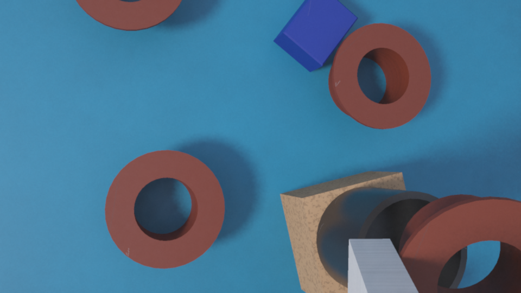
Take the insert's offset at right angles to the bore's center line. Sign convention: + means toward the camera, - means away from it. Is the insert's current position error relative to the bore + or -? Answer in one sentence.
The error is +.

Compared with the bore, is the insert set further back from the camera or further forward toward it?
Further forward

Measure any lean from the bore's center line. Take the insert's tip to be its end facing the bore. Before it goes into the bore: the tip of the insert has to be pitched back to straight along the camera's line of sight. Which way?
Toward the lens

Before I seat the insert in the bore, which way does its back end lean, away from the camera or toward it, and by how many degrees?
Toward the camera, by 10 degrees.

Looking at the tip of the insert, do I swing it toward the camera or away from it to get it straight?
Toward

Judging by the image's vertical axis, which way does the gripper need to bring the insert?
Down

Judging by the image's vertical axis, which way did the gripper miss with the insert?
Up

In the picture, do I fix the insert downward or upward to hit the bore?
Fix it downward in the picture.

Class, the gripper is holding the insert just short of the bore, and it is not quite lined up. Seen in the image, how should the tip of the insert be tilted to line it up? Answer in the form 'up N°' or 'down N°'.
down 19°

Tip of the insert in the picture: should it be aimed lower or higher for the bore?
lower

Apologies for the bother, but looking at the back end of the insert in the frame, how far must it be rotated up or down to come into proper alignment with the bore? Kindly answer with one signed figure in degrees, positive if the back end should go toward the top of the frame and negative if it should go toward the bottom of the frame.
+19°
